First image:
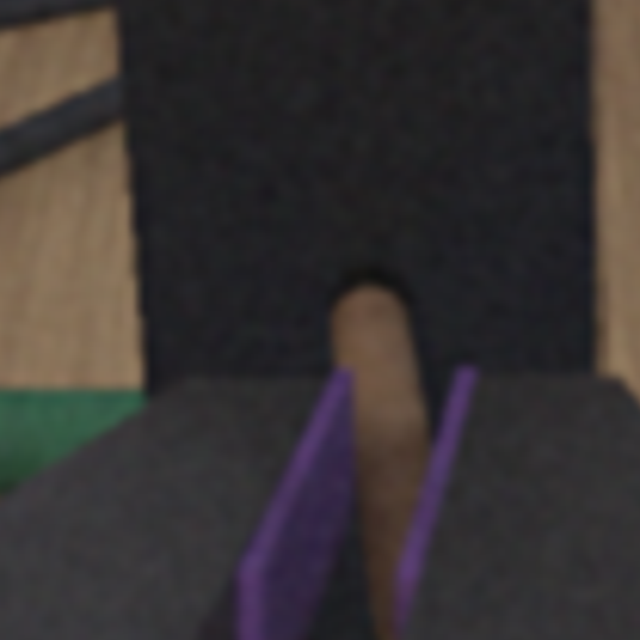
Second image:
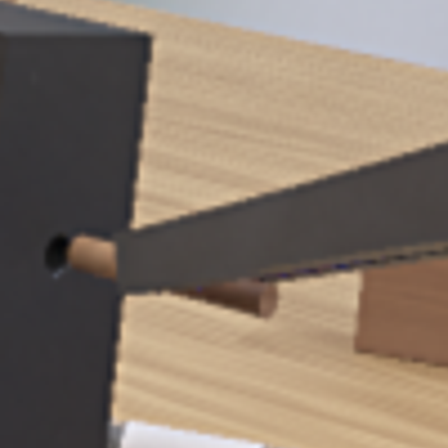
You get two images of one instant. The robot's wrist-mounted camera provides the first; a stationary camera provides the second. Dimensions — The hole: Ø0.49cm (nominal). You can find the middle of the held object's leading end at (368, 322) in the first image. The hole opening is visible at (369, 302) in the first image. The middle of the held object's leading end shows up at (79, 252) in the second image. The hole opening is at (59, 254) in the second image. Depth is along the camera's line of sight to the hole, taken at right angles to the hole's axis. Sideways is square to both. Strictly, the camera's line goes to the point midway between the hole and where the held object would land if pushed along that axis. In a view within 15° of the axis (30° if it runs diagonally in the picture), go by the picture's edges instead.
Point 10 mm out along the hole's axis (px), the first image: (366, 398)
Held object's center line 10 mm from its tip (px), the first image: (385, 419)
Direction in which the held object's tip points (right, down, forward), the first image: [-0.20, -0.32, 0.92]
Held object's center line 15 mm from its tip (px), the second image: (172, 276)
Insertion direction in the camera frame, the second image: [-0.71, -0.05, 0.70]
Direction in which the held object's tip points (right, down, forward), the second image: [-0.78, -0.06, 0.62]
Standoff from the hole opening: 3.6 mm
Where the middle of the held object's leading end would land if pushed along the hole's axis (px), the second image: (60, 247)
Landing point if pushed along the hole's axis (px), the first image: (369, 289)
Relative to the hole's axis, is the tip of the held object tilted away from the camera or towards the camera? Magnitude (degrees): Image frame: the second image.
6 degrees towards
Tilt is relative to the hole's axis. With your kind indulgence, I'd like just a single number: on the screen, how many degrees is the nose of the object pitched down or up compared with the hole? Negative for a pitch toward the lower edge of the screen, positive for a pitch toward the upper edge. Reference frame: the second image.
-2°
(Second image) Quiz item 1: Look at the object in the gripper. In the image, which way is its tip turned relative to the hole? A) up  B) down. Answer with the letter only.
B
